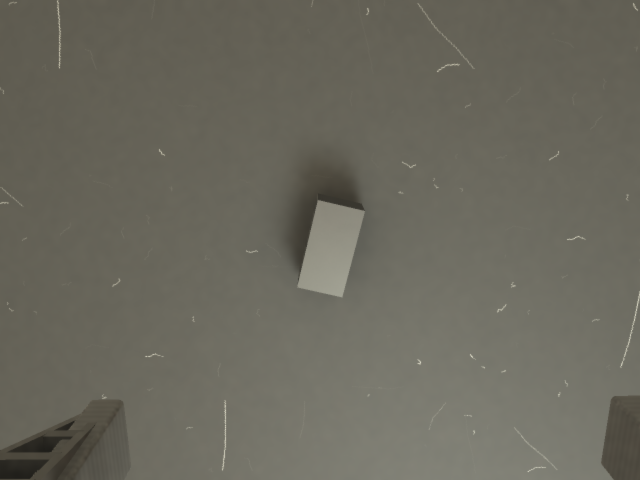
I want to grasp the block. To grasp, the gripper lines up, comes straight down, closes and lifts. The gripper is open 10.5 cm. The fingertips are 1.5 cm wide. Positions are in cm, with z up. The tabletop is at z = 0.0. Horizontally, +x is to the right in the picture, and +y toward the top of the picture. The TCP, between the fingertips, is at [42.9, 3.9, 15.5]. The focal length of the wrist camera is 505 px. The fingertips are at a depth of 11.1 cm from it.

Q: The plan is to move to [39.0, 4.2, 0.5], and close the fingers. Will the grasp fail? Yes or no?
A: No

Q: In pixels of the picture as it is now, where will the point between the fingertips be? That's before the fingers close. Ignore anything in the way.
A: [262, 242]

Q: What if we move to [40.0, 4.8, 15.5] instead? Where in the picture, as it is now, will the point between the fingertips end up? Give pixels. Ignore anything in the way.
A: [229, 396]

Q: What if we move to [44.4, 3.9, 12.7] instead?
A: [410, 367]

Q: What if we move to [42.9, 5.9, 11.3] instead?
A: [354, 282]
